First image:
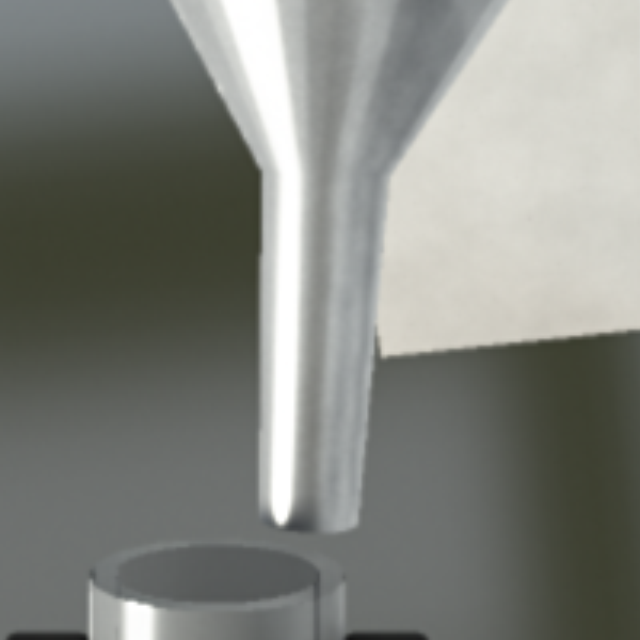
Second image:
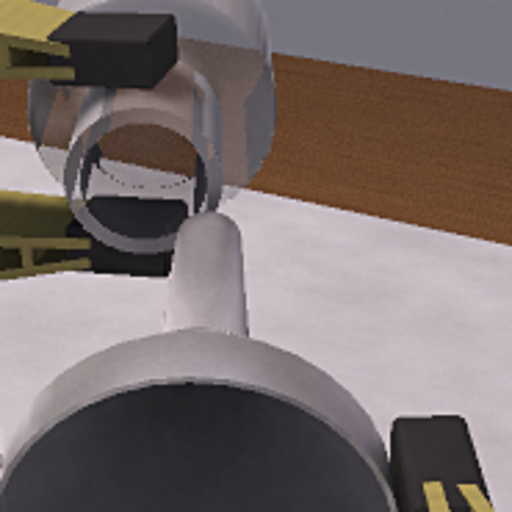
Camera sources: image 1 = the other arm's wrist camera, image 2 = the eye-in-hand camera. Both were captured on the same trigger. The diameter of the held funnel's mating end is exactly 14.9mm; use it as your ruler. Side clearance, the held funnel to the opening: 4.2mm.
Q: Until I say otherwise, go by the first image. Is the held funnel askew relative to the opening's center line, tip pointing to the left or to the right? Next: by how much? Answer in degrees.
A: Left, 2 deg
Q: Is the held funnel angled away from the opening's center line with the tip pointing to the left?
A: Yes
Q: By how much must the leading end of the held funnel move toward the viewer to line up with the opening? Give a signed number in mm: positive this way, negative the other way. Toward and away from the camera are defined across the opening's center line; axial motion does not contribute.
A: +12
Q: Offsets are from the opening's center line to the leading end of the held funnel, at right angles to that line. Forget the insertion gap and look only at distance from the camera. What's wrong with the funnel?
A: Too far from the camera.
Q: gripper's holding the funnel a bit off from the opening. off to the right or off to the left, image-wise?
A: to the right
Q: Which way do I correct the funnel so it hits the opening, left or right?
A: left
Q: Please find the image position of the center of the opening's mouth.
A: (217,572)
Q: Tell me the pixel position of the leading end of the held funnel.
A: (308,519)
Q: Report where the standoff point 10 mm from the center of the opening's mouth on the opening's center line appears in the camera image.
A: (218,486)
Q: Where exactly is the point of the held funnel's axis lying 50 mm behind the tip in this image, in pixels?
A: (330,101)
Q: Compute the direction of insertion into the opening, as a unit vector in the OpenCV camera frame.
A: [-0.01, 0.99, 0.14]
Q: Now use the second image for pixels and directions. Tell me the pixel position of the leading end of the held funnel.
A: (209,240)
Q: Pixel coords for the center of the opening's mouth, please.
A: (143,182)
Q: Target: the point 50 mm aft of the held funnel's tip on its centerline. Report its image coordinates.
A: (201,398)
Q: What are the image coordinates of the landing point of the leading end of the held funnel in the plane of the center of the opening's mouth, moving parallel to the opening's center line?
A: (209,231)
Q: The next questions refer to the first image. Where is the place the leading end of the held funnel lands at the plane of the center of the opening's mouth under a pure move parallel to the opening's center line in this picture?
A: (308,546)
